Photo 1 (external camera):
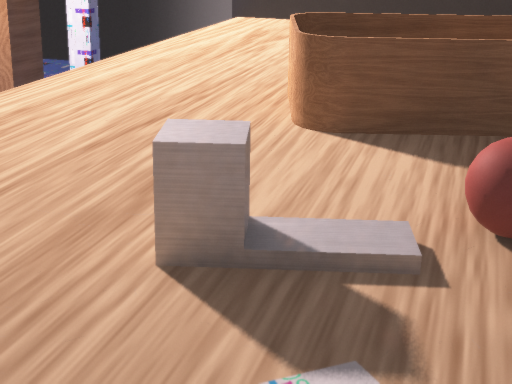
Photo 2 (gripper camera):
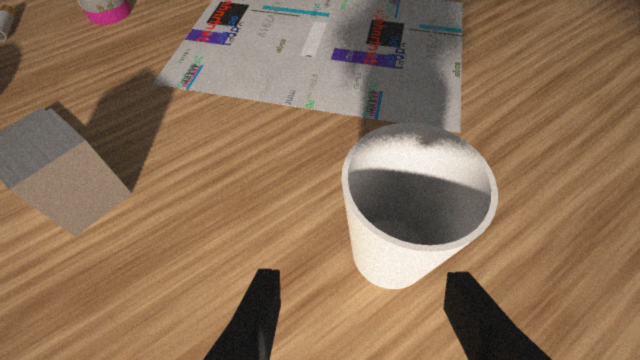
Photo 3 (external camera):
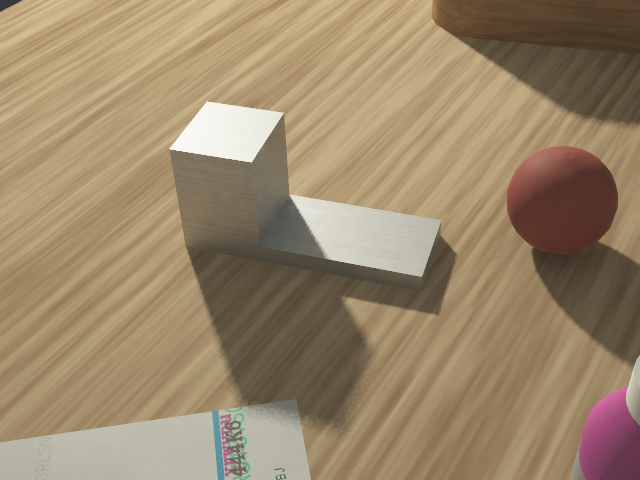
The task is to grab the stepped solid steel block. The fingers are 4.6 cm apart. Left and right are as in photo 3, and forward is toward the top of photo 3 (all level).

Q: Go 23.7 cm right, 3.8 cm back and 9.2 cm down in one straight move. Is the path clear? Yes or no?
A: No
